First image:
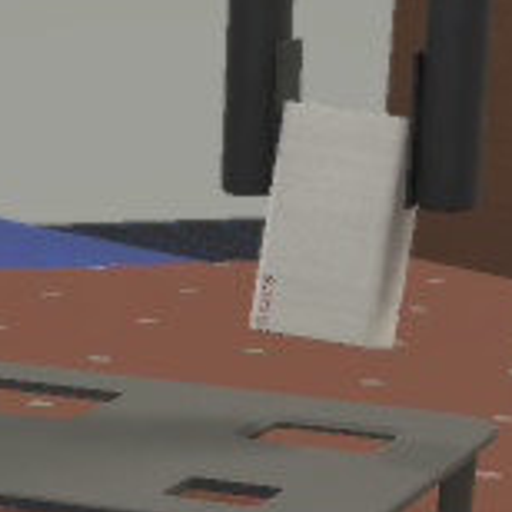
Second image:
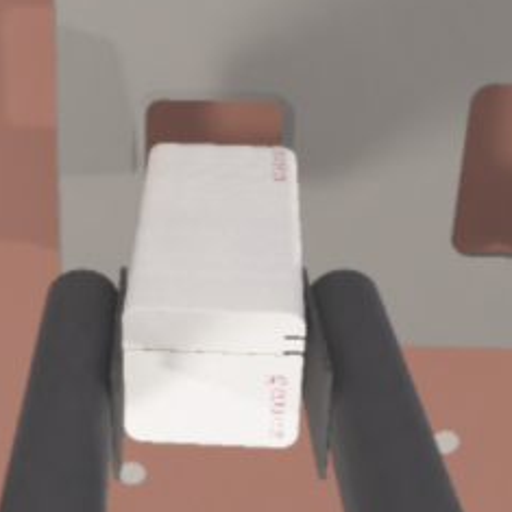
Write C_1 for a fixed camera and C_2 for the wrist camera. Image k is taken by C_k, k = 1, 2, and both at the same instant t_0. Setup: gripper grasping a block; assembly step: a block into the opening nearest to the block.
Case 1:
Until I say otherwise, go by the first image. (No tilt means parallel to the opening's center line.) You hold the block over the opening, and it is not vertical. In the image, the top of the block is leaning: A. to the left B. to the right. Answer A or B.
B

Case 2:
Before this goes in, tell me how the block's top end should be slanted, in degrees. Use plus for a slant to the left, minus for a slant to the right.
+5°

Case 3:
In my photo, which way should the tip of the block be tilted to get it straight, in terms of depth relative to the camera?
Away from the camera

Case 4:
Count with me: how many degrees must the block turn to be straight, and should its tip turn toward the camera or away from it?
7 degrees, away from the camera.

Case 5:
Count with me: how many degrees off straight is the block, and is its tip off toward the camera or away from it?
7 degrees, toward the camera.

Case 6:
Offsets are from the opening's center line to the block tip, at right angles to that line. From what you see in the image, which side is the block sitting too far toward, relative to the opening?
The left

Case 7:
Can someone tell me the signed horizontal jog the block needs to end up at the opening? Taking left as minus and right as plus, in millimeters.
+0.9 mm
